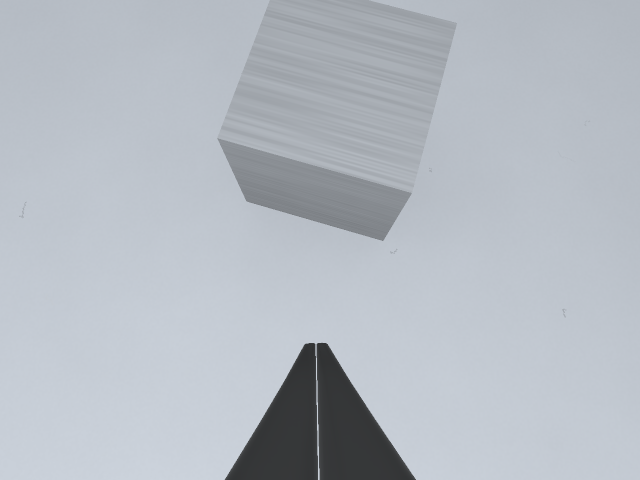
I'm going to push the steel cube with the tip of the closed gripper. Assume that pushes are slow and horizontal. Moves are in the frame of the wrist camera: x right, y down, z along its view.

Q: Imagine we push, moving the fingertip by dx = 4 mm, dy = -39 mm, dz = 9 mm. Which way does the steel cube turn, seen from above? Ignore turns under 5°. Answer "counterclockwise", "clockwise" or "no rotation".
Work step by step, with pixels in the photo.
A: The push goes from (316, 354) to (333, 176).
In the photo, it goes mostly up.
The center of mass is at (337, 124). Projected to the push's height, it's at (336, 133).
The push's line passes through the center of mass.
Pushing up, through the center of mass, slides it with almost no turn.
Answer: no rotation
